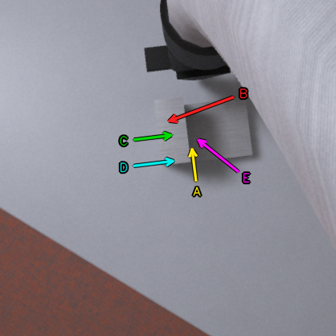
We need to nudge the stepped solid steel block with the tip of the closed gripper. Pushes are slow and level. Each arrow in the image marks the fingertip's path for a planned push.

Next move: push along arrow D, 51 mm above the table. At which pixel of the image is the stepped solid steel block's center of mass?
[189, 132]

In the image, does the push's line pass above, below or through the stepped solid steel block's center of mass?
Below it

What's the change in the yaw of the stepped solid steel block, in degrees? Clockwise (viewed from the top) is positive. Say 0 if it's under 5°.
-15
